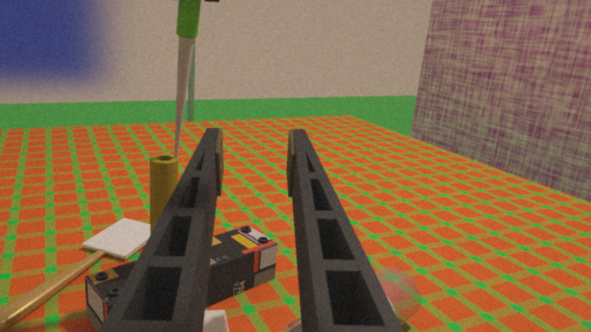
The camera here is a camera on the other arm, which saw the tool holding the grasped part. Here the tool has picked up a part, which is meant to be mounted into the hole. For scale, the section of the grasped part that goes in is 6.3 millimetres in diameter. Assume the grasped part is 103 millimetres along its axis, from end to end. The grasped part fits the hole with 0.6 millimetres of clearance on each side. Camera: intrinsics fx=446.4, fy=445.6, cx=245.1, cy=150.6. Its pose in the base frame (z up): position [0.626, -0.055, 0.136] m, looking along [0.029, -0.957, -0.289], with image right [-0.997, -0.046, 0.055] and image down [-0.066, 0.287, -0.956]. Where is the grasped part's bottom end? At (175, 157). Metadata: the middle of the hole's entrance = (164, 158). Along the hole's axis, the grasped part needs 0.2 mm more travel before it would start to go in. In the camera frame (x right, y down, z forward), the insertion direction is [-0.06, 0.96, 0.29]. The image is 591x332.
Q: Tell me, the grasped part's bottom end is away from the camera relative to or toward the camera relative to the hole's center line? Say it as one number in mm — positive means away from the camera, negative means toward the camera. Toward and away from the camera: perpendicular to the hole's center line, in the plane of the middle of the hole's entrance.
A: 0.8

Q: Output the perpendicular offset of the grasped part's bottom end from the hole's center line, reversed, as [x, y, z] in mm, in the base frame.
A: [4.6, 1.8, 0.0]

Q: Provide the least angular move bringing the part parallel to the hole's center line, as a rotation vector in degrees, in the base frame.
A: [1, 5, 0]

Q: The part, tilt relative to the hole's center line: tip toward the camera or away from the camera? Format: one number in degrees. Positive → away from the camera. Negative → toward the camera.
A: 2

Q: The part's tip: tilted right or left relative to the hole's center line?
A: left

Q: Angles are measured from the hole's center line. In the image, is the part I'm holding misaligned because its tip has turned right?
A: No

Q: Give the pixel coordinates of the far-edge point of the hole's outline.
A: (164, 155)

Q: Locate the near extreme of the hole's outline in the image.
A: (163, 160)

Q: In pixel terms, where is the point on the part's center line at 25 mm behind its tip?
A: (180, 100)

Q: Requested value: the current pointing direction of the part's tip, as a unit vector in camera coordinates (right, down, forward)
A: [-0.13, 0.94, 0.30]

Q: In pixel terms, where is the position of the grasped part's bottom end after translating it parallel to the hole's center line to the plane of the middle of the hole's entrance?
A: (175, 157)
